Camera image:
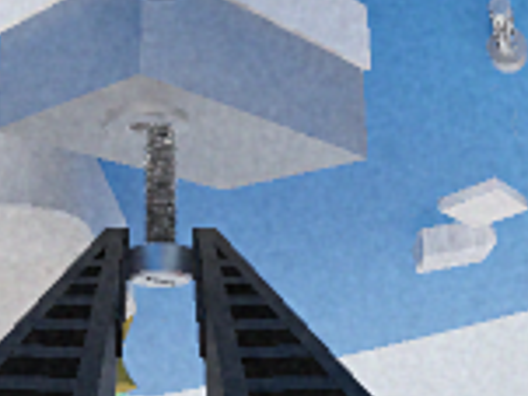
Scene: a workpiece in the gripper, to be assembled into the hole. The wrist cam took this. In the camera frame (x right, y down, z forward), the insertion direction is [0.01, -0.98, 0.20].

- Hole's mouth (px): x=146, y=128
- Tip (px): x=160, y=129
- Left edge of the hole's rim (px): x=128, y=128
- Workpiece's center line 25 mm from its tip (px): x=160, y=258
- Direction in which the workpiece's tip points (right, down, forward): [0.00, -0.96, 0.28]
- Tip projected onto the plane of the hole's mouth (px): x=160, y=117
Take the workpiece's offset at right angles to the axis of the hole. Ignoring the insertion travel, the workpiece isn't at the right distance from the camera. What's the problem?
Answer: It's too close to the camera.
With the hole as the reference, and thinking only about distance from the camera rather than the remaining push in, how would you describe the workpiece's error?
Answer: Closer to the camera than the target
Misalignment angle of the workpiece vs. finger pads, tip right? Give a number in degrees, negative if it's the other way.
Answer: 0
